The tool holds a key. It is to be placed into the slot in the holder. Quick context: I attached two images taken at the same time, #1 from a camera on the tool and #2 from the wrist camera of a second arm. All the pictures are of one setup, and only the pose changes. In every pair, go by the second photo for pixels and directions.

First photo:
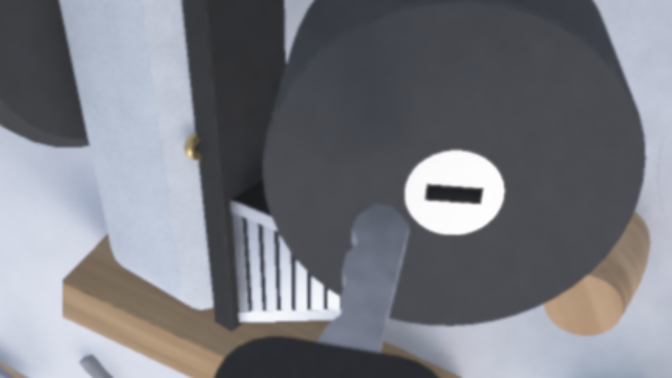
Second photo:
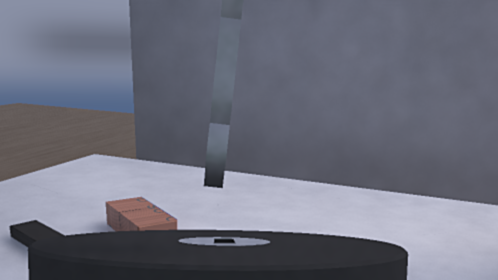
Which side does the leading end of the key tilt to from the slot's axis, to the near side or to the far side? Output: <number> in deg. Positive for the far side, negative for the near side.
8
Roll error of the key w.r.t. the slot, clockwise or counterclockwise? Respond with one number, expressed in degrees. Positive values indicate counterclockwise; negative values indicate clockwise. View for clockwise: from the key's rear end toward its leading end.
0
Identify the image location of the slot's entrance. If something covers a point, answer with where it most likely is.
(224, 241)
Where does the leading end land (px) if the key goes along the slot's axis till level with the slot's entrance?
(212, 247)
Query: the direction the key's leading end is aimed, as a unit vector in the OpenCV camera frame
[-0.11, 0.96, 0.24]

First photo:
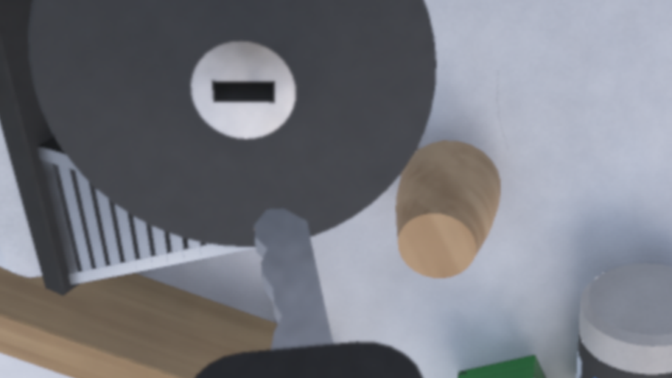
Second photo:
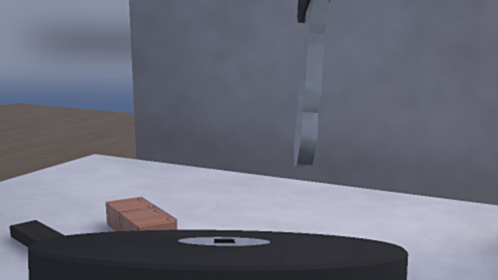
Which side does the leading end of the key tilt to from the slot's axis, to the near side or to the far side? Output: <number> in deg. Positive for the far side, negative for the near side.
-6
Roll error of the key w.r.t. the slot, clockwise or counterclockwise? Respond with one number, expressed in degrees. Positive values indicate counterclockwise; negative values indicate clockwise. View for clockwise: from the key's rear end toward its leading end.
0
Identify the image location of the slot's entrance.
(224, 241)
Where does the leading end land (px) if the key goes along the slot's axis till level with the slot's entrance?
(301, 240)
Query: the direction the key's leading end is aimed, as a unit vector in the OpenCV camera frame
[-0.09, 1.00, 0.00]

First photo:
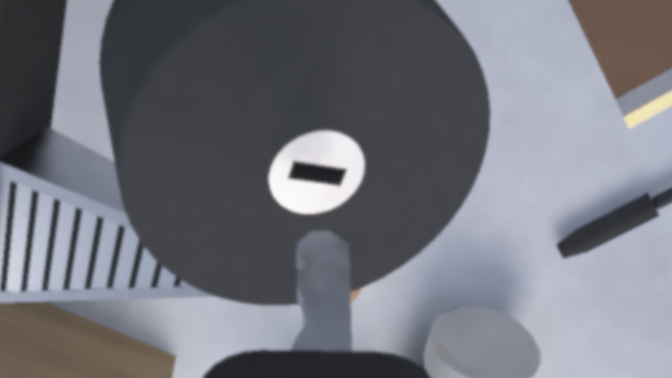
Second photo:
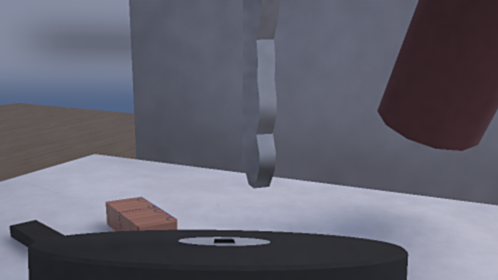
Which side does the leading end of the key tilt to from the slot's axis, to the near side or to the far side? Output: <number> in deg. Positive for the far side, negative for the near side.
17
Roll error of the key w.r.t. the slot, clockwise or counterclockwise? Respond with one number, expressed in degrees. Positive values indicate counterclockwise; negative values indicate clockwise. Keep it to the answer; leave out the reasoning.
17
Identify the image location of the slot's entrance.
(224, 241)
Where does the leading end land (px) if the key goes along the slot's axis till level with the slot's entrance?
(257, 241)
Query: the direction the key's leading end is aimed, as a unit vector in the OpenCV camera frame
[0.00, 0.92, 0.40]

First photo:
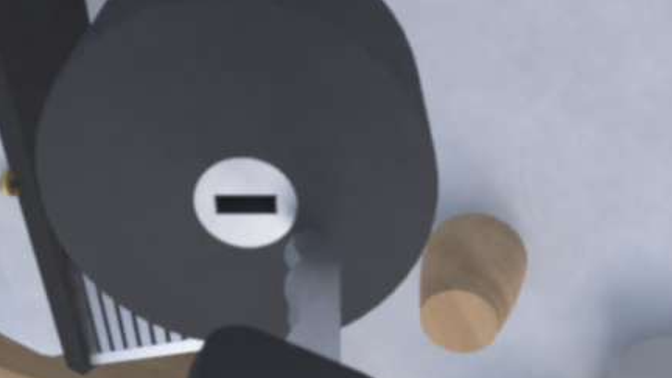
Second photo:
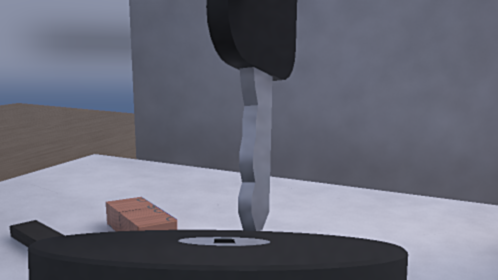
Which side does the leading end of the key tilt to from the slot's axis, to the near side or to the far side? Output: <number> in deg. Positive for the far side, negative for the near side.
0
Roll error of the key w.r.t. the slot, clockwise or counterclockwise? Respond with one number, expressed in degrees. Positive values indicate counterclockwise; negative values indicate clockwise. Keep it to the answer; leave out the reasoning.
-29
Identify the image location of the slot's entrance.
(224, 241)
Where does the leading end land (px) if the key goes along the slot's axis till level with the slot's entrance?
(252, 237)
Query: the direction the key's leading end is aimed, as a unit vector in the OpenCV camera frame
[-0.02, 0.99, 0.11]

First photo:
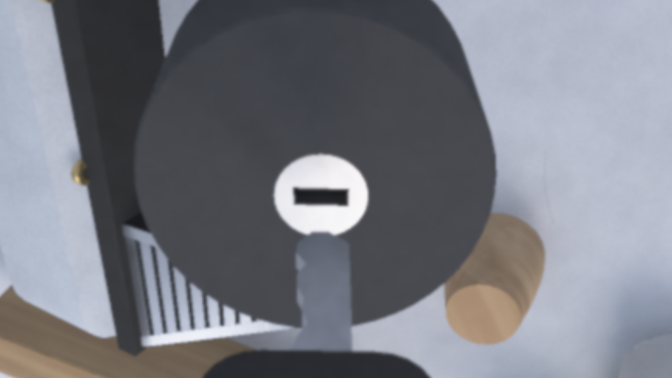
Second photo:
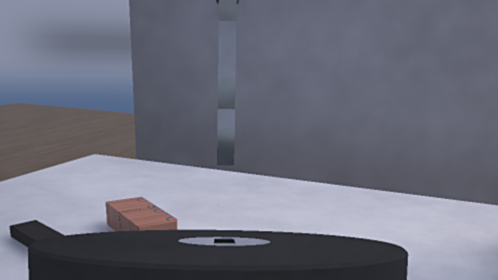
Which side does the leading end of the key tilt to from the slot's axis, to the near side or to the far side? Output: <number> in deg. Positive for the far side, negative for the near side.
0
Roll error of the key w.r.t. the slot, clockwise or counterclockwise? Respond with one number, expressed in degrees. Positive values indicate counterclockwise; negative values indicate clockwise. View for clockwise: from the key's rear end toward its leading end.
0
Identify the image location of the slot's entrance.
(224, 241)
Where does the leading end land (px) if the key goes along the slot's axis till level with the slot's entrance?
(224, 241)
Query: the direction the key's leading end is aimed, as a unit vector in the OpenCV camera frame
[-0.02, 0.99, 0.11]
